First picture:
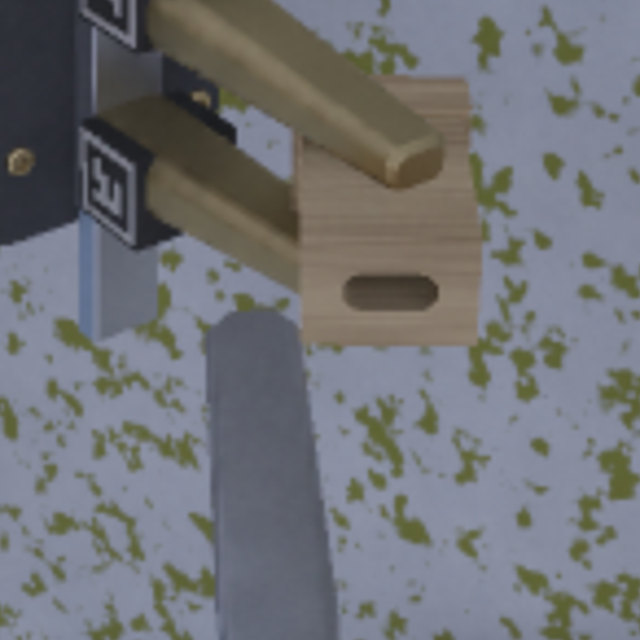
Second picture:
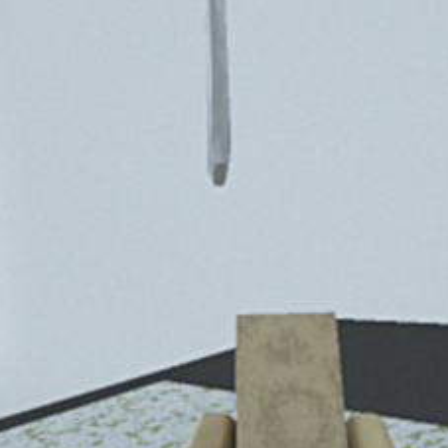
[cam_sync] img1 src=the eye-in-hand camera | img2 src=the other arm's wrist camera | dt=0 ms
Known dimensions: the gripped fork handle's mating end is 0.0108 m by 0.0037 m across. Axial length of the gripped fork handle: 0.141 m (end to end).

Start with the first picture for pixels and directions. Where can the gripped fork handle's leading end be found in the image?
(250, 318)
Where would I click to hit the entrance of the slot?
(390, 292)
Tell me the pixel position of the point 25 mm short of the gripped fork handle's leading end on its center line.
(261, 442)
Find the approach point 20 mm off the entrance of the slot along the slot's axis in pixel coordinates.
(396, 379)
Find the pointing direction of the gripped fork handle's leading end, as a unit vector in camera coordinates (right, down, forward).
[-0.05, -0.44, 0.90]
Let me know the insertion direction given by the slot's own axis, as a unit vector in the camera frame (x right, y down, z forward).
[0.03, -0.46, 0.89]
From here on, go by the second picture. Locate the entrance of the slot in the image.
(282, 342)
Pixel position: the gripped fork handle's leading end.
(219, 174)
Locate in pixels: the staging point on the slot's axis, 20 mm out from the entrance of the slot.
(277, 242)
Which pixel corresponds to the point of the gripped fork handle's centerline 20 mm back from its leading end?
(217, 94)
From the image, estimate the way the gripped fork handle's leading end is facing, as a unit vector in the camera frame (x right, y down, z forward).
[0.09, 0.75, -0.65]
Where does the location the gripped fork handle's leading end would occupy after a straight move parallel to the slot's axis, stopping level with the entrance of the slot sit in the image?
(219, 298)
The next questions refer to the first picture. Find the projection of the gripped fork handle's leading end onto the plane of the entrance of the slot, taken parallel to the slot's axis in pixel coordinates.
(256, 220)
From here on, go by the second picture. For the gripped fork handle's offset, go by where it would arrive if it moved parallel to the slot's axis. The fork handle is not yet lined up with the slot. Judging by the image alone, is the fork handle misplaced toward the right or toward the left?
Toward the left
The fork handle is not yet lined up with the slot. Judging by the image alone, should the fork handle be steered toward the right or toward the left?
Toward the right
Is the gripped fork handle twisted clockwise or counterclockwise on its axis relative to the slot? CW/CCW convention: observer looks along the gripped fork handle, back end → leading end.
counterclockwise
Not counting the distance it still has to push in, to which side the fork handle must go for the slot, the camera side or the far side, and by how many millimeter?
To the far side, 17.4 mm.
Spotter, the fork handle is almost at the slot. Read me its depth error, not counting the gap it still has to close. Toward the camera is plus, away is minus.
+17.4 mm
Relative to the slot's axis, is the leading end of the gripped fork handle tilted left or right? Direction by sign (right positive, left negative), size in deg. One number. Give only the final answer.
1.6
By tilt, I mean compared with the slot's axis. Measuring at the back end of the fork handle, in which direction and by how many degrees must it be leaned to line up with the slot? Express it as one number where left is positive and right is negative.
-1.6°
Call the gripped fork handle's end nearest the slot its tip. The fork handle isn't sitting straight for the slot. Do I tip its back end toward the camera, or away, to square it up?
Toward
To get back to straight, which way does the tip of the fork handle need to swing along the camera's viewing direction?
Away from the camera
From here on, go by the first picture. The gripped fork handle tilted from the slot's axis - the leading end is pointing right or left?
left
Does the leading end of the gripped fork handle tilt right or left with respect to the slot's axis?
left
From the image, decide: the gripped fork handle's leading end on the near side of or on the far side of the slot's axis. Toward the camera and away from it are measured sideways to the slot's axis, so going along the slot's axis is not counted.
near side
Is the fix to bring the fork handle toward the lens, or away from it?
Away from the lens, 10.9 mm.
